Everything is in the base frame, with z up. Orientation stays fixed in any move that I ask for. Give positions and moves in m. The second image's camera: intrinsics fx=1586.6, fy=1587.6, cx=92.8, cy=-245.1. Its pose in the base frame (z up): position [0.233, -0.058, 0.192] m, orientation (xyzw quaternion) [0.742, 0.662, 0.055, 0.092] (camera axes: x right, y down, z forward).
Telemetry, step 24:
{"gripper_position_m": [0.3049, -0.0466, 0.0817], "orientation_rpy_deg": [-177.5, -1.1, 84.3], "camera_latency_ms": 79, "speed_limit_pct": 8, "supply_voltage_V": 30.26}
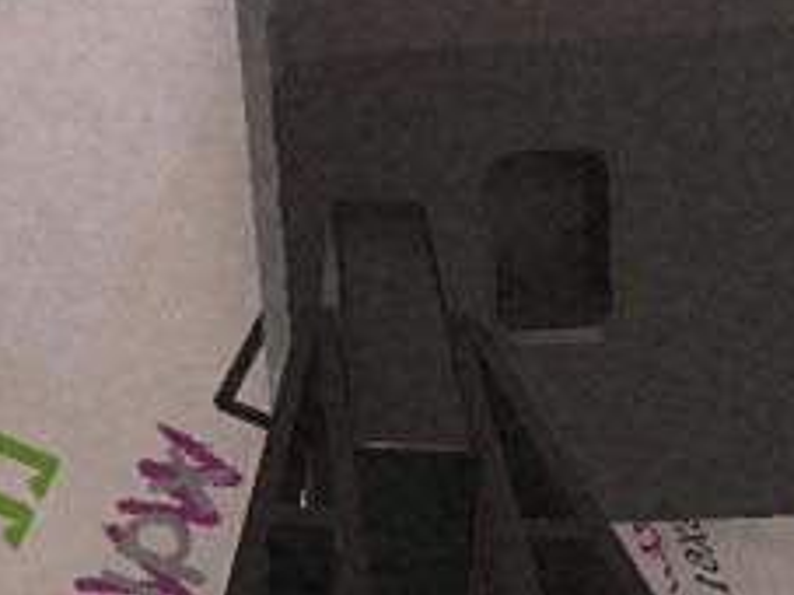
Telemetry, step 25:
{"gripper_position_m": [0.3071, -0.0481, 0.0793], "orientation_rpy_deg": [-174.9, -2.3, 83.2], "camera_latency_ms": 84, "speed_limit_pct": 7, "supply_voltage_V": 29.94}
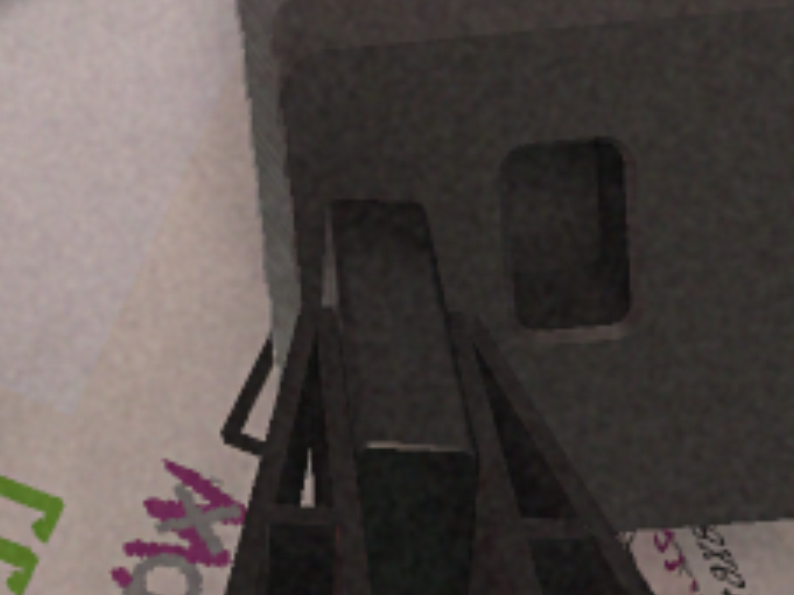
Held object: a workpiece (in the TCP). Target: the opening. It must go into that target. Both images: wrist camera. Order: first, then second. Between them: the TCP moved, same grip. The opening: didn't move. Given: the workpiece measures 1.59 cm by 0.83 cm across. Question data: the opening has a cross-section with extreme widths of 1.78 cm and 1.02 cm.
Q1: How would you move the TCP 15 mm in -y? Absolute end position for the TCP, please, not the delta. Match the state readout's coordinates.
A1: [0.3071, -0.0631, 0.0793]
